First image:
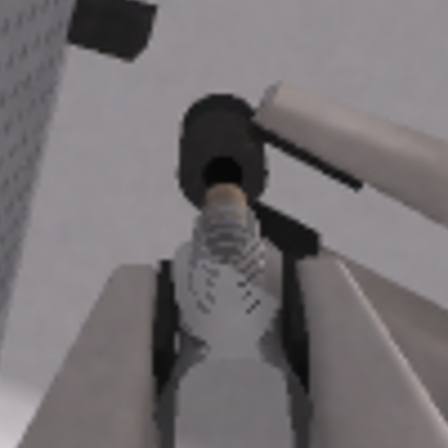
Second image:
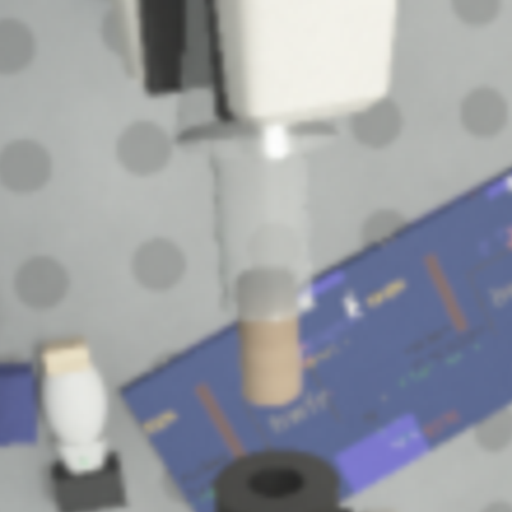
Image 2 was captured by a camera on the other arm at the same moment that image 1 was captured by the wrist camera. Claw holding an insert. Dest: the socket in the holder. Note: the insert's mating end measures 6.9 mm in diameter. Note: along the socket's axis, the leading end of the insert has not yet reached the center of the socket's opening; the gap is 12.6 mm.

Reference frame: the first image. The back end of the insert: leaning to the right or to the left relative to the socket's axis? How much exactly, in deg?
0.1 degrees right

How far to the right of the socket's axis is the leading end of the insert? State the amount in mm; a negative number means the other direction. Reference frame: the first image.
0

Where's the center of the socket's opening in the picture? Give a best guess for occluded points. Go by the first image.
(222, 174)

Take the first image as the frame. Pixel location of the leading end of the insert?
(224, 202)

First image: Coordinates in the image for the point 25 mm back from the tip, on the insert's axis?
(227, 268)

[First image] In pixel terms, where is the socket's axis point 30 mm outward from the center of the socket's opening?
(225, 245)

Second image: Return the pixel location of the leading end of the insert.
(271, 392)

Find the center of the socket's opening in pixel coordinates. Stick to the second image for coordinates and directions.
(276, 481)

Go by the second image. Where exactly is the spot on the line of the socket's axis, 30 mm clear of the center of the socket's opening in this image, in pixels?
(263, 253)

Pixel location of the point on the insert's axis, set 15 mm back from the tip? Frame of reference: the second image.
(265, 273)

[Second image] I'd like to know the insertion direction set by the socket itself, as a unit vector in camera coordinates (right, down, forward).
[0.06, 0.85, 0.52]

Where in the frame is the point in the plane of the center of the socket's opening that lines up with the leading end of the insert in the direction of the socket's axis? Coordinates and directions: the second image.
(276, 482)

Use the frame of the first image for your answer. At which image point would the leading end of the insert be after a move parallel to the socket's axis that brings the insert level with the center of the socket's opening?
(223, 175)
